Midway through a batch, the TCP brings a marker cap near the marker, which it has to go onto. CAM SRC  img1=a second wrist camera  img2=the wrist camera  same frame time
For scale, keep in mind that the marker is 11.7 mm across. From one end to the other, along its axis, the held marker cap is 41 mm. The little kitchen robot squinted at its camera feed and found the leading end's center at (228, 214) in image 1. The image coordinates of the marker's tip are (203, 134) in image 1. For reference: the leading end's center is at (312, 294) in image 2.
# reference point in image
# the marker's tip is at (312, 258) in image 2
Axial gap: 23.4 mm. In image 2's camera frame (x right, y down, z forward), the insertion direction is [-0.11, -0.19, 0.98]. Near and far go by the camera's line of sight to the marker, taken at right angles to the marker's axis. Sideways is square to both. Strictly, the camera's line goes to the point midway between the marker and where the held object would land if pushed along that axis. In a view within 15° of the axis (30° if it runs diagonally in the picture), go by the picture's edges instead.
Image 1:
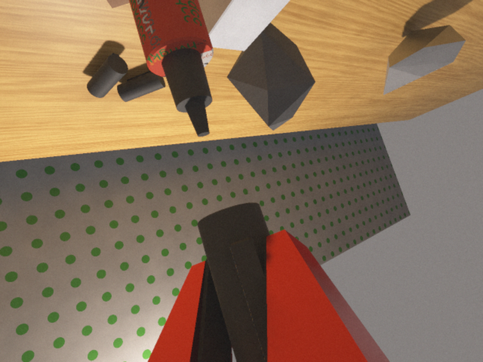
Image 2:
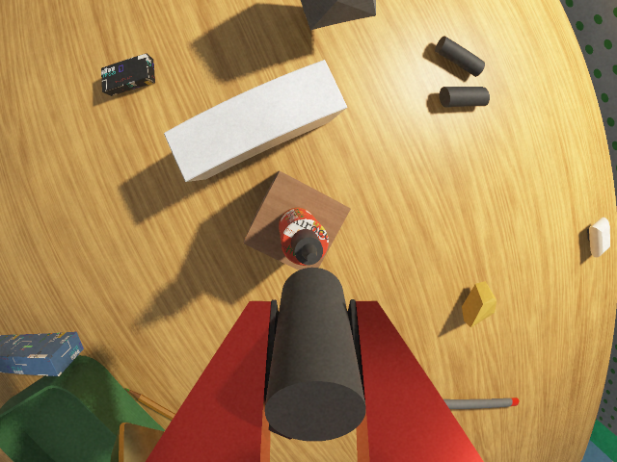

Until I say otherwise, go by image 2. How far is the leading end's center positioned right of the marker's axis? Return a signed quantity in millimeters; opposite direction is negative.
-3.9
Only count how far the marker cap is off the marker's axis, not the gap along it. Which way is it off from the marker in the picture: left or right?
Left
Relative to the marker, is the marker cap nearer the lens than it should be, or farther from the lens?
Farther
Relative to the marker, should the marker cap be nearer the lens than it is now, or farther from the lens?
Nearer
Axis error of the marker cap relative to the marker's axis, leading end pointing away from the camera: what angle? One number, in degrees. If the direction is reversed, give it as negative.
-5
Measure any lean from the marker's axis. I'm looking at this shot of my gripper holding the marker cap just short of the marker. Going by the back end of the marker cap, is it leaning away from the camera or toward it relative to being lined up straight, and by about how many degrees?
Away from the camera, 5°
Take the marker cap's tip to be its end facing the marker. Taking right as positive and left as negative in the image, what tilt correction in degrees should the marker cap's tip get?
-9°
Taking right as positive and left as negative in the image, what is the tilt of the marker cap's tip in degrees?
9°
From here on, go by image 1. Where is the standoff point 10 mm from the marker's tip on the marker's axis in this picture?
(213, 168)
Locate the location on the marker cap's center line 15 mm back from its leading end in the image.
(247, 272)
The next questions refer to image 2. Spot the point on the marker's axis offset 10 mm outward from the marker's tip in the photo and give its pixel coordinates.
(316, 266)
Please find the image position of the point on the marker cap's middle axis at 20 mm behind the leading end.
(313, 339)
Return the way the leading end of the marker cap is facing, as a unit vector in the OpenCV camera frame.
[0.00, -0.32, 0.95]
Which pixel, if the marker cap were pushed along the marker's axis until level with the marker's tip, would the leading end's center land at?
(303, 268)
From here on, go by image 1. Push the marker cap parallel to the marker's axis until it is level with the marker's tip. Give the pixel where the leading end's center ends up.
(203, 129)
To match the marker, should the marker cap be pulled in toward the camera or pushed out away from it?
Pushed out
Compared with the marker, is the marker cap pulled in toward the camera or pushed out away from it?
Pulled in
